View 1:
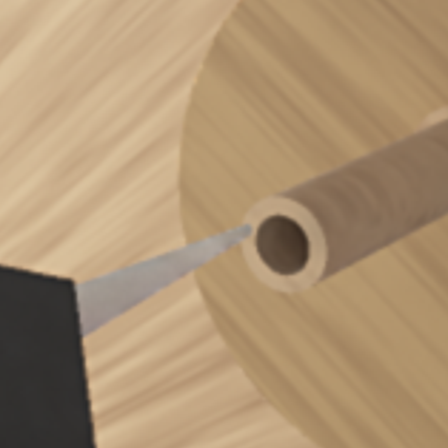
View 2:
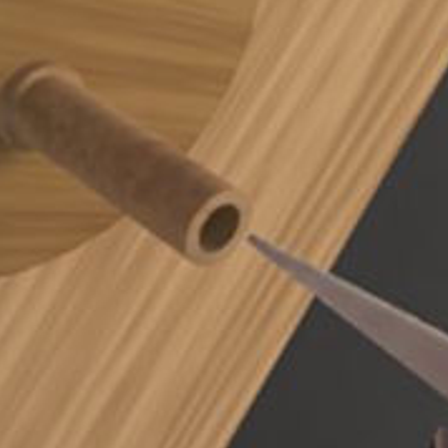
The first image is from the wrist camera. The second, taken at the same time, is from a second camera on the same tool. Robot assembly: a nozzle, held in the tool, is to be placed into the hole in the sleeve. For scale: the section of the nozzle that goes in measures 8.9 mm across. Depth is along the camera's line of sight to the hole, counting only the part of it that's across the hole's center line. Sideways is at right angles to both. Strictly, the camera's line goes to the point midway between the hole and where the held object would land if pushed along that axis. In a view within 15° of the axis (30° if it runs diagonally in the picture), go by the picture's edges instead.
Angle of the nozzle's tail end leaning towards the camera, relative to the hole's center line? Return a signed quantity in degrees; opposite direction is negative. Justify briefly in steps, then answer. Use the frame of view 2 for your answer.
If it were straight, the nozzle would be seen about 54° from end-on
It's seen about 54° from end-on
Its tail end leans 54 - 54 = 0°
Answer: 0
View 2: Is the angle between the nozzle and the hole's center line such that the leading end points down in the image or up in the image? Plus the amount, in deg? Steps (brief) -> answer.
Leading end at [250, 238]
30 mm back along its center line: [377, 319]
If it were straight, that would be at [376, 323]
The difference has a component of 3.5 px up in the image
At about 6.34 px/mm, that's 3.5 / 6.34 = 0.6 mm
Its tail end leans asin(0.6 / 30) = 1° that way, so its leading end points down in the image
Answer: Down, 1 degree
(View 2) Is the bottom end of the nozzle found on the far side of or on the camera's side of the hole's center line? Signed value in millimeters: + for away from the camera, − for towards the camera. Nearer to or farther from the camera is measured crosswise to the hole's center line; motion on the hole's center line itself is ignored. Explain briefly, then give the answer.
View 2: leading end at [250, 238], hole at [219, 228]
View 1: leading end at [248, 229], hole at [282, 245]
Let g be the gap along the axis, d the offset away from view 2's camera, and s the offset downward in view 2
s ≈ -1.6 mm
In view 2 it looks 5.4 mm out along the axis: 0.8 g + 0.6 d = 5.4
In view 1 it looks -4.3 mm across the axis (down is positive): -1.0 d + 0.04 s = -4.3
Solving: g = 3.6 mm, d = 4.2 mm
Answer: 4.2
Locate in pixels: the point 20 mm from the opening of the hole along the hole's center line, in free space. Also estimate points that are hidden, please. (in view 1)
[198, 286]
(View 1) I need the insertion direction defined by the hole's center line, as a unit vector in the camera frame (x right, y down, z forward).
[0.75, -0.34, 0.57]
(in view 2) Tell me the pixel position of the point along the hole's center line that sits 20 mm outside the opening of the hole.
[299, 283]
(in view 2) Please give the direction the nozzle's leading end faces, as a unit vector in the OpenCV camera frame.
[-0.74, -0.35, 0.57]
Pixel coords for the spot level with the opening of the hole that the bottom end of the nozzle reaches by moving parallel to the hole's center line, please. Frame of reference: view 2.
[236, 229]
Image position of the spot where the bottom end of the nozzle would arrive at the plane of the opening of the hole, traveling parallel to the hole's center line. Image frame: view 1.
[262, 223]
